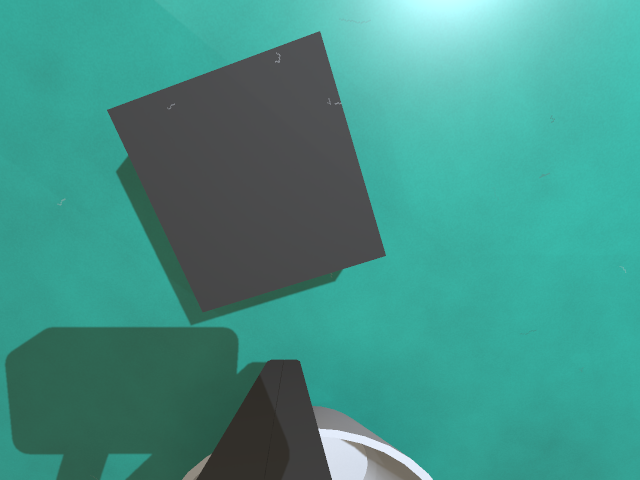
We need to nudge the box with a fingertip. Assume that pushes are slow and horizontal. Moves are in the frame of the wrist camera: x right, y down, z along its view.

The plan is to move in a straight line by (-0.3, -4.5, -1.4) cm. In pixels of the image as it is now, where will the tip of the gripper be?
(272, 248)

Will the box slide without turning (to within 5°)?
Yes.
